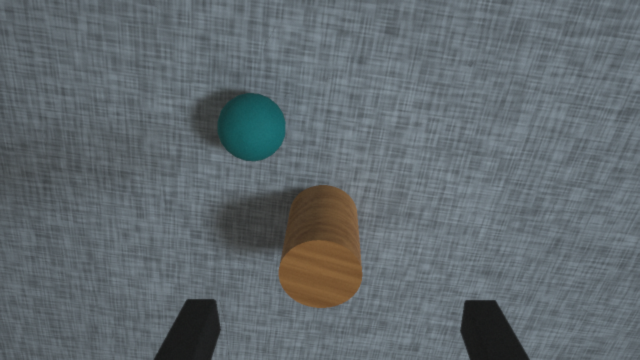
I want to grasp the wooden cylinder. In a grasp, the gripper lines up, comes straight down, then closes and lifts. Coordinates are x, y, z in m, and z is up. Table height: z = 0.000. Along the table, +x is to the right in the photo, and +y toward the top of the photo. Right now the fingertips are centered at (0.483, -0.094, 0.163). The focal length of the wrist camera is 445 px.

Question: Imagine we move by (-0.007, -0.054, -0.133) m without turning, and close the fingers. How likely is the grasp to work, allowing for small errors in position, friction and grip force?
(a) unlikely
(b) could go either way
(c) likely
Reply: c

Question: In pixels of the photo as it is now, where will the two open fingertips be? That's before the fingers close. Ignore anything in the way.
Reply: (269, 225) and (378, 224)
